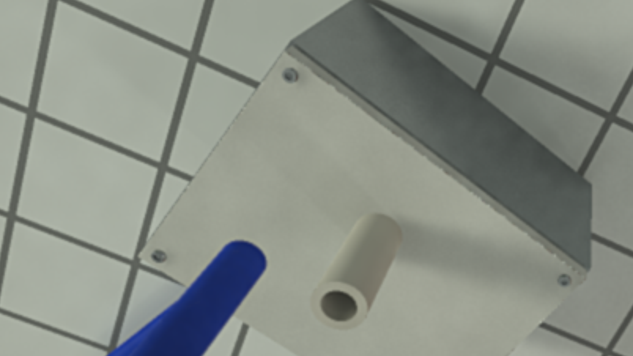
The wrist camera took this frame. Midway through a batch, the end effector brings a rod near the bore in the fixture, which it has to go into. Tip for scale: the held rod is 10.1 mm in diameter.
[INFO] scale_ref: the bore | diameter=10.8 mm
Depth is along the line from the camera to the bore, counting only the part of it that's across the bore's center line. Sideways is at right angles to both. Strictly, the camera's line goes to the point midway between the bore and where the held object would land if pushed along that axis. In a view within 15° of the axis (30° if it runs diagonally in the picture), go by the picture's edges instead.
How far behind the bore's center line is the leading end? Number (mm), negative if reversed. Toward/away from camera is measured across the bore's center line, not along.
-29
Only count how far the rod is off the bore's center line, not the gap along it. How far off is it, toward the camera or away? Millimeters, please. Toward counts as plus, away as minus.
+29 mm
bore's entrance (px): [338, 306]
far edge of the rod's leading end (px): [234, 275]
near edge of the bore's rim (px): [347, 293]
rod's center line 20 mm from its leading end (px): [205, 308]
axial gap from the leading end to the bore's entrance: 41 mm
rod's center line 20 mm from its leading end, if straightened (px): [203, 308]
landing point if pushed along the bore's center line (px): [304, 186]
